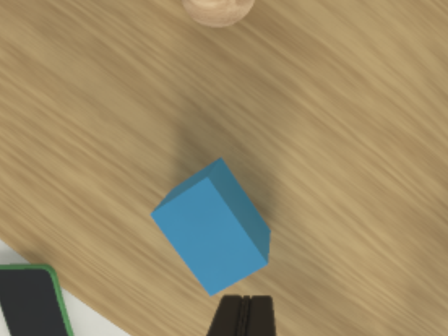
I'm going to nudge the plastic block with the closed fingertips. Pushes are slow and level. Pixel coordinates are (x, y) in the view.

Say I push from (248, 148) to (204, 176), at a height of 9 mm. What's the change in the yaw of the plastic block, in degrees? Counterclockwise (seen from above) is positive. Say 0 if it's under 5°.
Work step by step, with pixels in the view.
In the view, it goes mostly left.
The center of mass is at (215, 223). Projected to the push's height, it's at (219, 213).
The push's line passes above the center of mass.
Pushing left, above the center of mass, turns it counterclockwise.
Answer: 35
